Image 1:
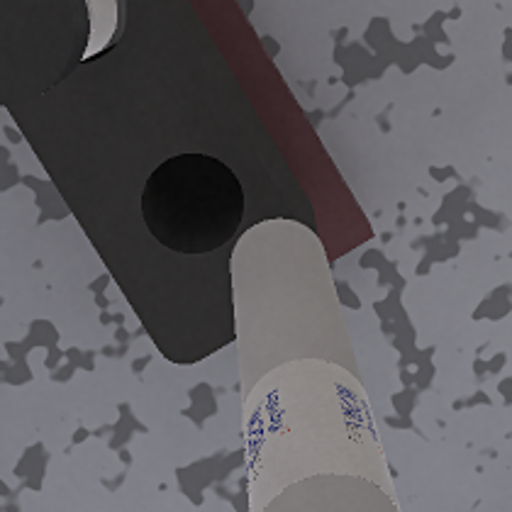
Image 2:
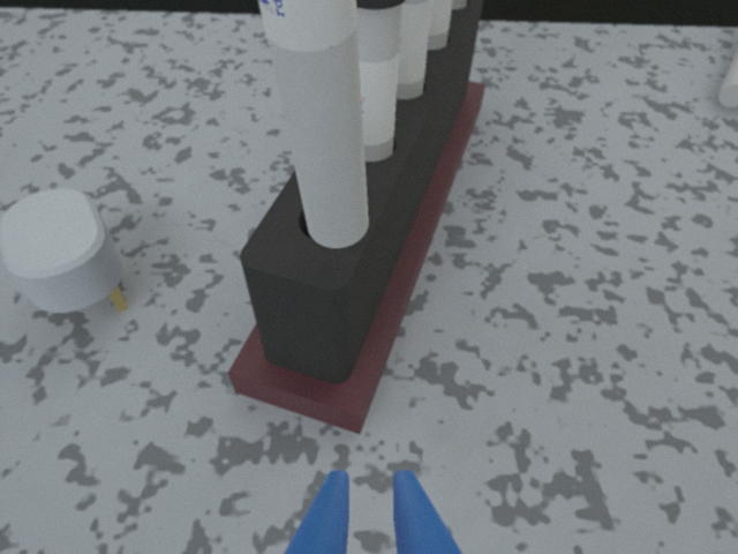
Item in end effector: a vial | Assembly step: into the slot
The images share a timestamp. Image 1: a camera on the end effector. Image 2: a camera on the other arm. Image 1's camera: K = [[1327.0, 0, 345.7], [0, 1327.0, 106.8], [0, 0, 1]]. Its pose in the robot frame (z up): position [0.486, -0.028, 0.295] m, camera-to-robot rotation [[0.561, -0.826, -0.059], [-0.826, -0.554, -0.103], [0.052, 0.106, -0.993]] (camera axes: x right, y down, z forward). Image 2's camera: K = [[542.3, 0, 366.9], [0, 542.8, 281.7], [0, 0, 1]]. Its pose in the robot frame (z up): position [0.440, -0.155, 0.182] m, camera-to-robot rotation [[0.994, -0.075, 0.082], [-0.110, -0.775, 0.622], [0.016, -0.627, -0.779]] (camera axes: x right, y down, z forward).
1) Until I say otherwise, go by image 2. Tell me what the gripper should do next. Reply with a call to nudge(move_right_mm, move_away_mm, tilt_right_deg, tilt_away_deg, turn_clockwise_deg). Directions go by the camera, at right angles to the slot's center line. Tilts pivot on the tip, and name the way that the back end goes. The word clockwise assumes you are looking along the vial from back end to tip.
nudge(-2.8, 16.2, 4, 7, 0)
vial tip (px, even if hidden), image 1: x=278, y=262
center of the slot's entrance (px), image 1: x=192, y=203
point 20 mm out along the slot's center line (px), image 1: x=185, y=226
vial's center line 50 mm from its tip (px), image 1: x=302, y=395
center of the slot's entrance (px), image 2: x=328, y=220
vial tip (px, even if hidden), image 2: x=338, y=225
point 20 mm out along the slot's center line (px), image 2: x=325, y=167
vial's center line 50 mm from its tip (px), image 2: x=315, y=56
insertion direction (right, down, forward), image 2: [-0.02, 0.63, 0.78]
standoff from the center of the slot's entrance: 14 mm
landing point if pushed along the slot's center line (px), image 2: x=339, y=260
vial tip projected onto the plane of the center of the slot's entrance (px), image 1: x=278, y=244
